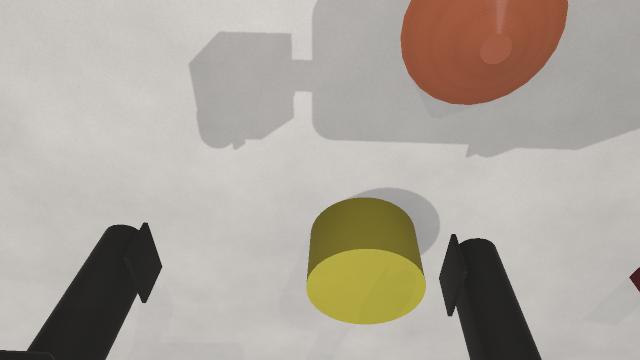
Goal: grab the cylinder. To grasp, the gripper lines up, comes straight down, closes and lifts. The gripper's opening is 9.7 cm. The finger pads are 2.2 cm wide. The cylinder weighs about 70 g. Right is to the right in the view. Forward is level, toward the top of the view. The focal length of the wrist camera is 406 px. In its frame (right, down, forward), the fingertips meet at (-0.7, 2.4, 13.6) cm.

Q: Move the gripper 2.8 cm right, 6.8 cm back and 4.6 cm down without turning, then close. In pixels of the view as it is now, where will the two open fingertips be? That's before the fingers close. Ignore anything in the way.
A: (270, 273) and (456, 281)

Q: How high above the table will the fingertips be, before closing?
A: 1.2 cm

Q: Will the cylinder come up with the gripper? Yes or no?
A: Yes
